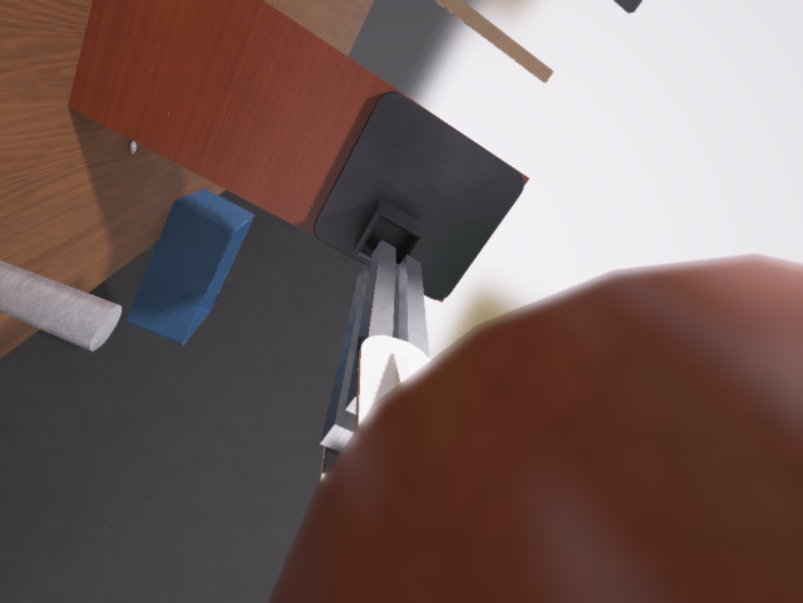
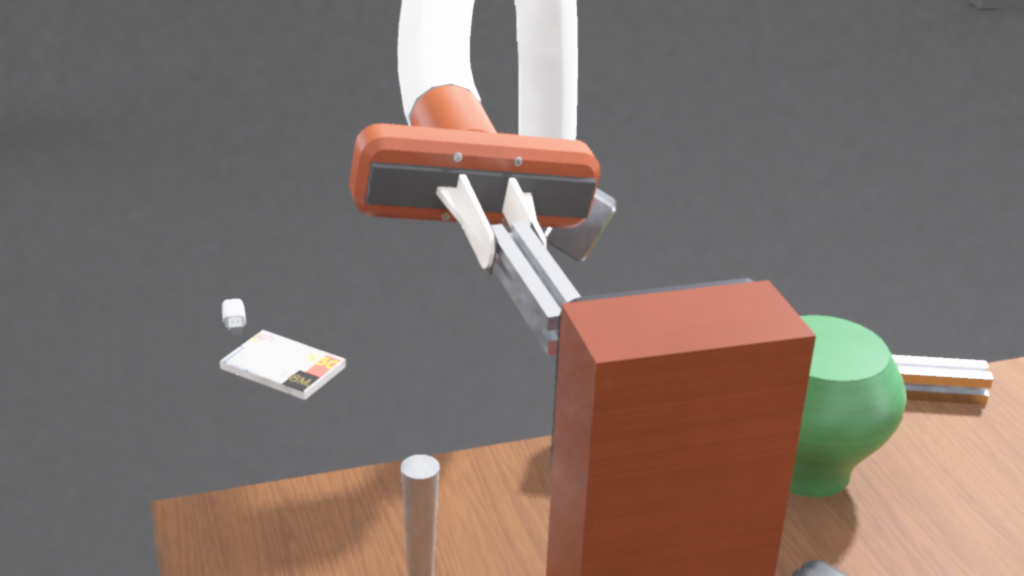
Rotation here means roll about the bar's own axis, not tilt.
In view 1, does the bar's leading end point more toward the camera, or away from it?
away
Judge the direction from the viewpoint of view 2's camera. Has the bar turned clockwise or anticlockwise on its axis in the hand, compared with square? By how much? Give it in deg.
11° anticlockwise
